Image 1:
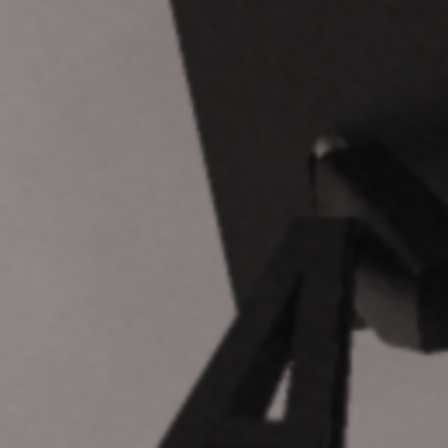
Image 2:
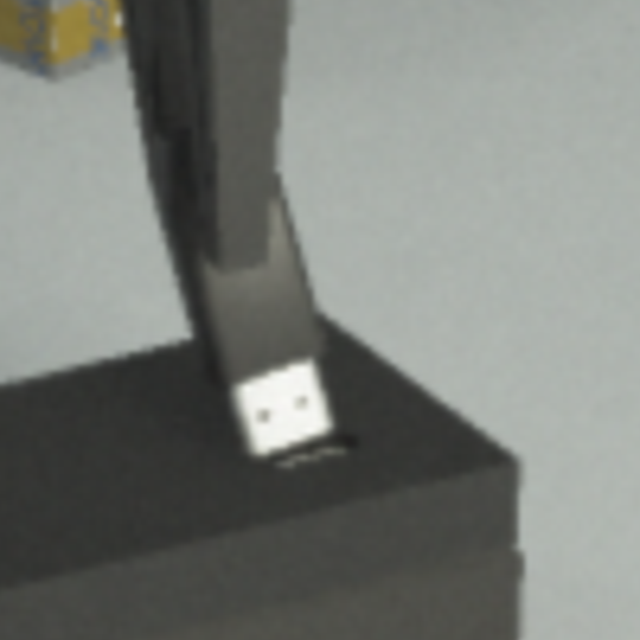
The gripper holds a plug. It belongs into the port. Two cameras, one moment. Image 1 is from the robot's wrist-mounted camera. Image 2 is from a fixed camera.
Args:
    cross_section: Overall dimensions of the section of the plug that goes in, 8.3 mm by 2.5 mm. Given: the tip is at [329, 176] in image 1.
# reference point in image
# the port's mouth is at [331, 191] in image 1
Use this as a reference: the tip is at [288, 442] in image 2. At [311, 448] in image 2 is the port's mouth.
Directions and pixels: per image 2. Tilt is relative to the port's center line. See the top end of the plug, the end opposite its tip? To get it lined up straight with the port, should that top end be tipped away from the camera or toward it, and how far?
Toward the camera, 14 degrees.

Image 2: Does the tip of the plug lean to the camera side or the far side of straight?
It leans to the camera side, by 14°.

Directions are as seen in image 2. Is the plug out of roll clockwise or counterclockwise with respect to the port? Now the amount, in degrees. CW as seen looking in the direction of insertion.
clockwise, 9 degrees

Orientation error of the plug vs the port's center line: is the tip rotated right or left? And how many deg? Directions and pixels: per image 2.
right, 17 degrees

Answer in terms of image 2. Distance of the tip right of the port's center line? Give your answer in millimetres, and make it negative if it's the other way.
-2.0

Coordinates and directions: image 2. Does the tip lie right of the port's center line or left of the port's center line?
left

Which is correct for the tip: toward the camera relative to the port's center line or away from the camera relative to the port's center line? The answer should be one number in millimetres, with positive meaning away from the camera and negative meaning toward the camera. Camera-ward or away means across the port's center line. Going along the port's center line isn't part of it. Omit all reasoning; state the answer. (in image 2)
-0.8

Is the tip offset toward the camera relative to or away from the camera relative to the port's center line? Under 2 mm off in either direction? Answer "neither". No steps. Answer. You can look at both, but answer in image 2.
neither
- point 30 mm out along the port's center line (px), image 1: [316, 405]
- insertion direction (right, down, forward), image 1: [0.00, -0.33, 0.95]
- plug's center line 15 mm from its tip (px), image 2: [243, 284]
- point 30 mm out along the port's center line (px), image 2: [319, 140]
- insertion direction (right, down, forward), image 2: [0.09, 0.85, 0.52]
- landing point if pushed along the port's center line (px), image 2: [288, 452]
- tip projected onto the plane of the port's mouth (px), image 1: [330, 170]
